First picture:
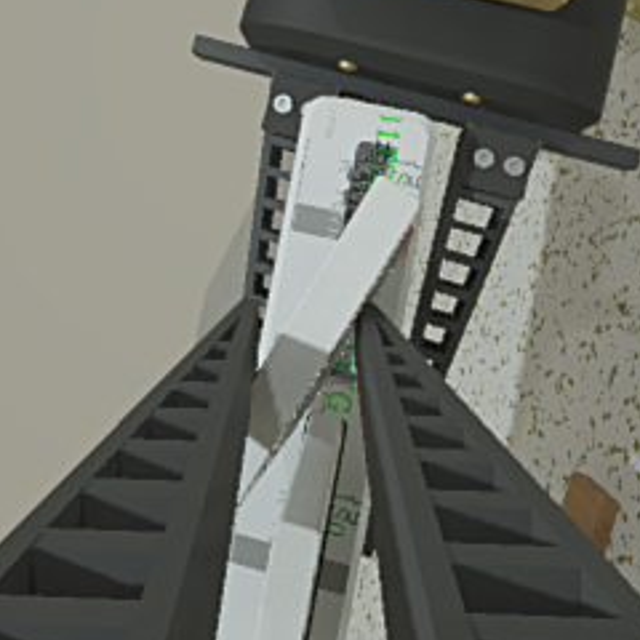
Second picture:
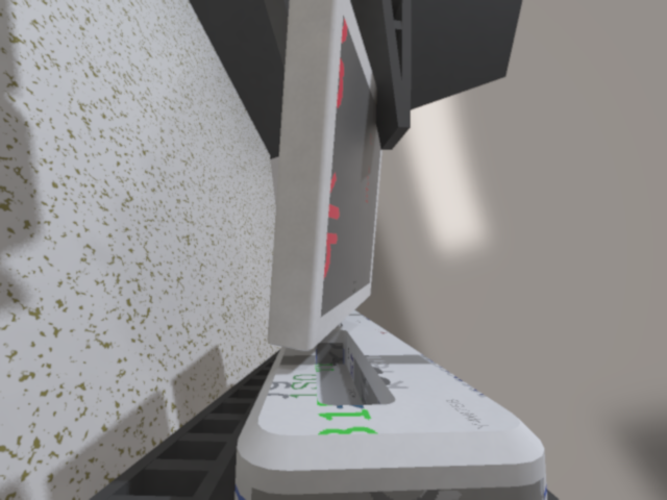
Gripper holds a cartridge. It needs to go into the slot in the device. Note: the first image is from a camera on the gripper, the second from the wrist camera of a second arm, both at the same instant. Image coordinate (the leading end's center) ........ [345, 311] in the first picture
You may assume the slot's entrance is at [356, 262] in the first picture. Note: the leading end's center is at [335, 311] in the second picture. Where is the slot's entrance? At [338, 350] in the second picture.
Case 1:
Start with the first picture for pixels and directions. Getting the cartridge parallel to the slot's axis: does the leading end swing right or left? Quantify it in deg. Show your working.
Leading end at [345, 311]
50 mm back along its center line: [317, 332]
If it were straight, that would be at [324, 381]
The difference has a component of 6.7 px left
At about 5.65 px/mm, that's 6.7 / 5.65 = 1.2 mm
Its back end leans asin(1.2 / 50) = 1° that way, so its leading end points right
So: 1° left

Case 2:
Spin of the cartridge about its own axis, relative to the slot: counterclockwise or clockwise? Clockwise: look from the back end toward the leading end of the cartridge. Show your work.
Across its leading end, its midline runs from [330, 300] to [361, 321]
Matched to the slot, that would run from [328, 307] to [363, 315]
So it's rolled about 21° clockwise
So: clockwise

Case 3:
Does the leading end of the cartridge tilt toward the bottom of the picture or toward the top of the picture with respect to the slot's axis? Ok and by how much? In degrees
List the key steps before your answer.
Leading end at [345, 311]
50 mm back along its center line: [317, 332]
If it were straight, that would be at [324, 381]
The difference has a component of 46.9 px toward the top of the picture
At about 5.82 px/mm, that's 46.9 / 5.82 = 8.1 mm
Its back end leans asin(8.1 / 50) = 9° that way, so its leading end points toward the bottom of the picture
So: 9° down

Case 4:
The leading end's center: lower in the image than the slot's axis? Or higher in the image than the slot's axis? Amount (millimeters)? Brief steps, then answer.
Leading end at [345, 311], slot at [356, 262]
Gap along the axis ≈ 7.8 mm
Pushed straight in, it lands at [348, 303]
Its miss has a component of 41.9 px toward the bottom of the picture
Scale that way ≈ 4.08 px/mm
Offset = 41.9 / 4.08 = 10.3 mm
So: 10.3 mm lower

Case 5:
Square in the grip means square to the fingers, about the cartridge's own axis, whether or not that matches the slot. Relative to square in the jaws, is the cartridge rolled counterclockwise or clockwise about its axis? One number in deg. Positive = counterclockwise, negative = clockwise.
-32
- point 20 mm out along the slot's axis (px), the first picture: [350, 278]
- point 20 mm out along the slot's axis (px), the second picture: [339, 262]
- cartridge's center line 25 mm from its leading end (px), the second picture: [342, 216]
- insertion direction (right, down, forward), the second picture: [-0.01, 0.99, -0.10]
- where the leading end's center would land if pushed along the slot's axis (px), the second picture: [335, 341]

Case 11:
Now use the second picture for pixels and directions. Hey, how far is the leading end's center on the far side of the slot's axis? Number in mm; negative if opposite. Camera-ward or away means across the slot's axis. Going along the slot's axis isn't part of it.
10.5

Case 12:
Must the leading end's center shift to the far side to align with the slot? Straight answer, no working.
no
